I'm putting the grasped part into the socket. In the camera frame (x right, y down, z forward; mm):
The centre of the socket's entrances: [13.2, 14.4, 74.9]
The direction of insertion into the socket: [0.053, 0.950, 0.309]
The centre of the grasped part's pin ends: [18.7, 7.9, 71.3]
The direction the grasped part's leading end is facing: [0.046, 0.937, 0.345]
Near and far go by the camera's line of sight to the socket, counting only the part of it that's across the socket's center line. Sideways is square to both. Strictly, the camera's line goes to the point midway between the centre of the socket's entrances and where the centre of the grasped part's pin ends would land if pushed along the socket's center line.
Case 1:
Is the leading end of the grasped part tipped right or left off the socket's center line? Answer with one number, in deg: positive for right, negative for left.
-1

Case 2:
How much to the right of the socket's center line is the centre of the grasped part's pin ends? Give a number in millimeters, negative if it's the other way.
6.1

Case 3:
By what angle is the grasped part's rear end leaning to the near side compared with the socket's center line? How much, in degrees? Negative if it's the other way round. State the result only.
2
